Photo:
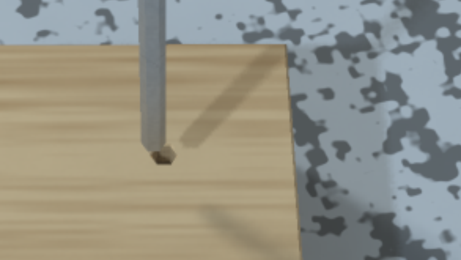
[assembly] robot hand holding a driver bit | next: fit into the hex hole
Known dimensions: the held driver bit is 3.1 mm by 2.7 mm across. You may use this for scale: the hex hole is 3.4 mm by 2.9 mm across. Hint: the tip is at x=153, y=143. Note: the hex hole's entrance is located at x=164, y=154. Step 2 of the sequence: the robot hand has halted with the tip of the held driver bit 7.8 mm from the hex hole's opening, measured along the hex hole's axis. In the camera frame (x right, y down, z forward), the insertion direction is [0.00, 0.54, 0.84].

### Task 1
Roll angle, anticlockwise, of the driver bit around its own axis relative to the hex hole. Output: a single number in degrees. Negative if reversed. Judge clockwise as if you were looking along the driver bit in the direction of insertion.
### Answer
0
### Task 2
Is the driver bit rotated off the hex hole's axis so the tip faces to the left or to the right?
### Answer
right
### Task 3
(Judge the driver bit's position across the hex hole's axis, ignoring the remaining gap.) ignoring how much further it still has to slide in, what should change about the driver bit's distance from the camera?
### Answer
make it farther
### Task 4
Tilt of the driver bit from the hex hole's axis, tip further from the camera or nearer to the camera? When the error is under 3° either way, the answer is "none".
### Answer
none
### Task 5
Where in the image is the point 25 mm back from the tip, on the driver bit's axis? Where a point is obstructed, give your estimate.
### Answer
x=152, y=19
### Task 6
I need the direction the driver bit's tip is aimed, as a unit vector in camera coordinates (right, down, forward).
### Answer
[0.03, 0.54, 0.84]
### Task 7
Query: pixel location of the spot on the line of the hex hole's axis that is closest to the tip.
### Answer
x=165, y=120
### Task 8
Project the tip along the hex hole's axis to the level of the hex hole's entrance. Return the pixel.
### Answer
x=152, y=177
